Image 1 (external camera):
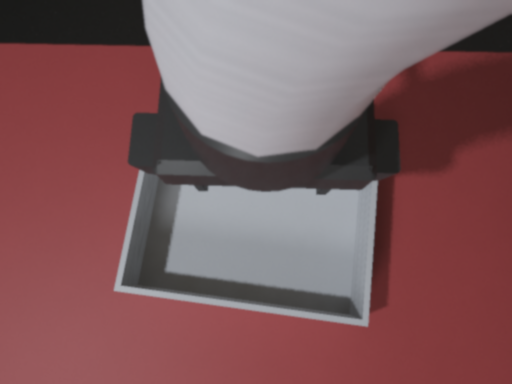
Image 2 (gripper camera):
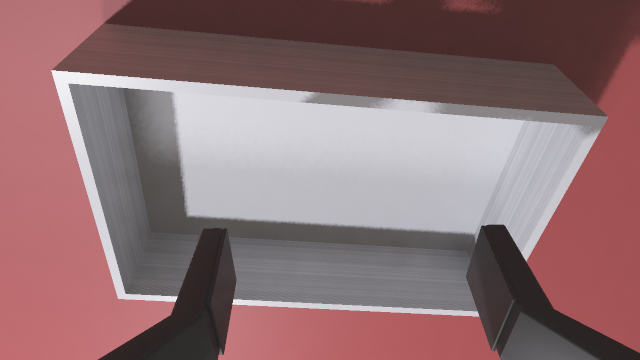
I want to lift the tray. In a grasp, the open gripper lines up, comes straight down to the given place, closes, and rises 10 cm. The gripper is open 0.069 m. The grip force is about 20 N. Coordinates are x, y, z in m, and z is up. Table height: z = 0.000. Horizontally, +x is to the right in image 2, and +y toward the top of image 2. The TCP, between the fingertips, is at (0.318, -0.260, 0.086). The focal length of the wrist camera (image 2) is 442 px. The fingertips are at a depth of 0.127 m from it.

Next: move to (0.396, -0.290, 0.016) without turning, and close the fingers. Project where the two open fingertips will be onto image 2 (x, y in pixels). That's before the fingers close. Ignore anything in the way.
(435, 181) and (587, 179)

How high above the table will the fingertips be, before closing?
0.016 m

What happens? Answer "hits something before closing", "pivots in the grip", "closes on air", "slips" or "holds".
holds
